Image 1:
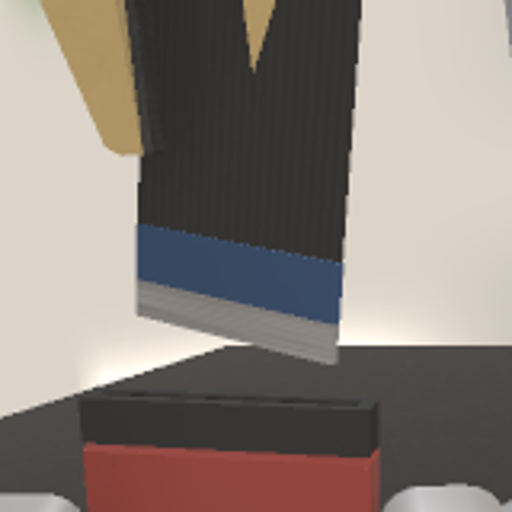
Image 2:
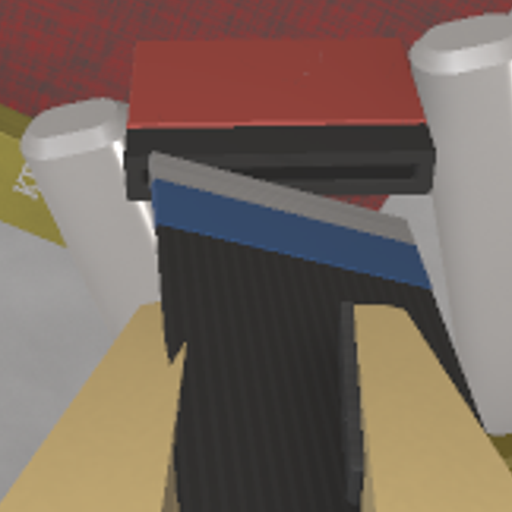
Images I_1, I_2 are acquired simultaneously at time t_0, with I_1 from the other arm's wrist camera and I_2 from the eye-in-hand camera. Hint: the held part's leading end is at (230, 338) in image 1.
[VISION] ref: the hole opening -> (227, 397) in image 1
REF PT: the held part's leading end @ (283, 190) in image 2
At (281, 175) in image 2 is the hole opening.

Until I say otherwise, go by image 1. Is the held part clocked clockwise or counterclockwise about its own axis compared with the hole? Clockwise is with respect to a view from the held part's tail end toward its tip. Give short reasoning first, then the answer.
Across its tip, its midline runs from (139, 315) to (332, 364)
Matched to the hole, that would run from (111, 323) to (354, 353)
So it's rolled about 23° clockwise
So: Clockwise
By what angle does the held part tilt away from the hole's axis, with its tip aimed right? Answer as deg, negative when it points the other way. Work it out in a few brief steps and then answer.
Tip at (230, 338)
30 mm back along its center line: (243, 30)
If it were straight, that would be at (217, 30)
The difference has a component of 25.7 px right
At about 10.39 px/mm, that's 25.7 / 10.39 = 2.5 mm
Its tail end leans asin(2.5 / 30) = 5° that way, so its tip points left
So: -5
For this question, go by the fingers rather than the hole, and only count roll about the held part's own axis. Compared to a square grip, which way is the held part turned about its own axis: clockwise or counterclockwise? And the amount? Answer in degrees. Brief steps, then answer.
Across its tip, its midline runs from (139, 315) to (332, 364)
Square in the fingers, that would run from (111, 323) to (354, 353)
So it's rolled about 23° clockwise
So: Clockwise, 23°
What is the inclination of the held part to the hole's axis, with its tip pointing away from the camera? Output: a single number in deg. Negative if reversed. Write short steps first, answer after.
If it were straight, the held part would be seen about 79° from end-on
It's seen about 77° from end-on
Its tail end leans 79 - 77 = 2° toward the camera, so its tip points away from the camera
So: 2
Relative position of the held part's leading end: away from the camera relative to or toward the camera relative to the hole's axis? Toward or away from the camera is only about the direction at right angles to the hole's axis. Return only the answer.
Away
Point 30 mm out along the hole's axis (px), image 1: (213, 93)
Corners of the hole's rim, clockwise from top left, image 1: (100, 394), (107, 390), (358, 400), (354, 404)
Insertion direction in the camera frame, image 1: [0.02, 0.94, 0.35]
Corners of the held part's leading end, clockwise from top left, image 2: (153, 151), (405, 218), (400, 226), (149, 160)
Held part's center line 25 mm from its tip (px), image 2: (332, 390)
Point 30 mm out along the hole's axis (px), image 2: (303, 404)
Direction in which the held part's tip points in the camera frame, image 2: [-0.16, -0.62, 0.77]
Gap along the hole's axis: 5.7 mm
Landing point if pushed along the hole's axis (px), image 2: (280, 156)
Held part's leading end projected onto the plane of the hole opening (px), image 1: (233, 391)
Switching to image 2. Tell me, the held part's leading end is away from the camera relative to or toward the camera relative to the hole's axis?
Toward
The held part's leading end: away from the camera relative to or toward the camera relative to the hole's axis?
Toward
